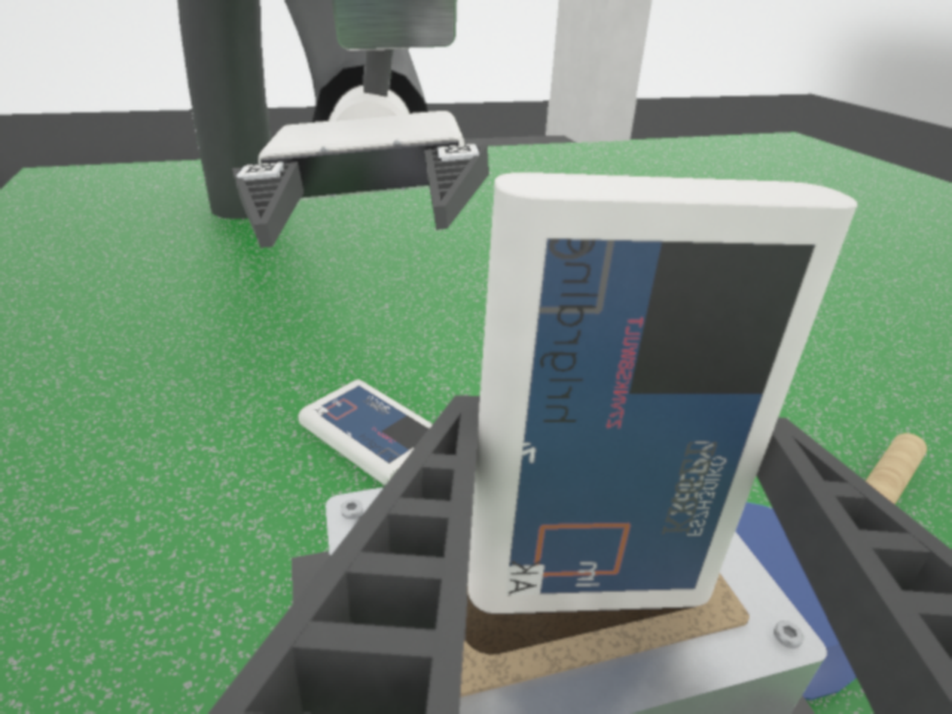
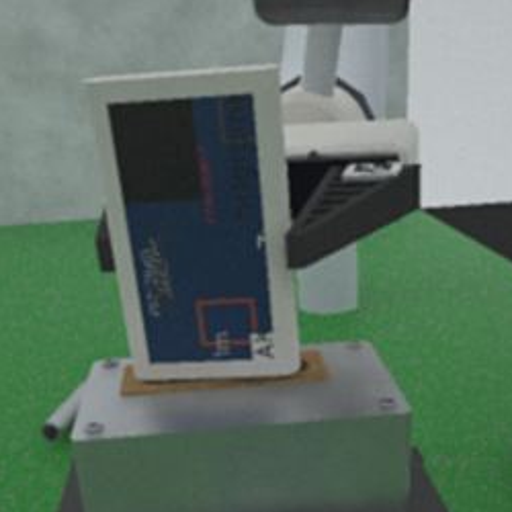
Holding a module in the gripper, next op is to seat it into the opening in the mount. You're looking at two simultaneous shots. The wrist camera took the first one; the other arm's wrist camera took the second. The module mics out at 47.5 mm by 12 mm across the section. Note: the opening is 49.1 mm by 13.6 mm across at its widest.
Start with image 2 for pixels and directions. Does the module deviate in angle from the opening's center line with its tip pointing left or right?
right
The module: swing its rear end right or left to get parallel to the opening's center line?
right
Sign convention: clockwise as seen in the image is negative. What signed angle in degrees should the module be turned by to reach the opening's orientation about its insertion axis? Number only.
10.5
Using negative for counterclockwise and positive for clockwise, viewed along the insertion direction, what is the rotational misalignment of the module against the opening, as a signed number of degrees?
+10.5°
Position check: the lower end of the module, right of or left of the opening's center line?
left
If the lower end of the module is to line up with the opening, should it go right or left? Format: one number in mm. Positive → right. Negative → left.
2
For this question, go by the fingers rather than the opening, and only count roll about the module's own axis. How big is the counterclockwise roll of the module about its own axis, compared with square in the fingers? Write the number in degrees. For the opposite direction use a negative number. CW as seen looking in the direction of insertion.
7.1
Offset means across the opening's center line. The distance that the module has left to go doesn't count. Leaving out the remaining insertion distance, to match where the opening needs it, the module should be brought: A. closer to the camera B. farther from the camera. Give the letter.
B
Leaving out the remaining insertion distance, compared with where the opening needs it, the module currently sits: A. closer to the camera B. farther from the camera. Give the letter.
A
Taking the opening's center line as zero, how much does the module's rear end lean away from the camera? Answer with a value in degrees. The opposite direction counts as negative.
-2.3
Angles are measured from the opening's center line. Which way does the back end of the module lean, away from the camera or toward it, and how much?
Toward the camera, 2.3 degrees.
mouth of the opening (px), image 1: (583, 599)
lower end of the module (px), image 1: (589, 583)
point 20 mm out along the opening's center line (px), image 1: (598, 527)
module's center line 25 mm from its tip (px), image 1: (610, 486)
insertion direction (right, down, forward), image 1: [-0.03, 0.84, 0.54]
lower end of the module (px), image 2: (217, 370)
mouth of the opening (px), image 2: (224, 370)
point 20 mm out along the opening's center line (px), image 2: (218, 302)
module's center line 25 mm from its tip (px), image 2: (206, 284)
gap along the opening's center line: 1 mm
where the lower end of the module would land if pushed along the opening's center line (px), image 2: (217, 373)
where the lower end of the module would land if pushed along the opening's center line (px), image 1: (588, 587)
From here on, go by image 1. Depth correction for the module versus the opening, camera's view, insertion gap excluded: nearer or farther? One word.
nearer
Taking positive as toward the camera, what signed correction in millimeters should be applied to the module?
+3 mm
